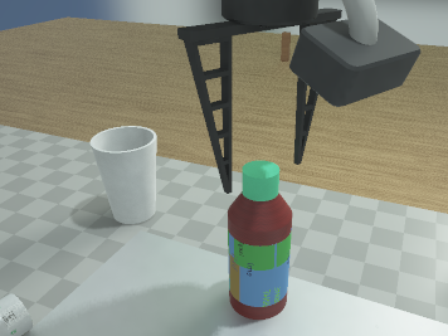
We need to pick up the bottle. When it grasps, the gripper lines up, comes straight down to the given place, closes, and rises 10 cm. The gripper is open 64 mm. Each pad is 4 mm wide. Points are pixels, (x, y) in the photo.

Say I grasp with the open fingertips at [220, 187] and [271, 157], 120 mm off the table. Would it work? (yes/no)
no
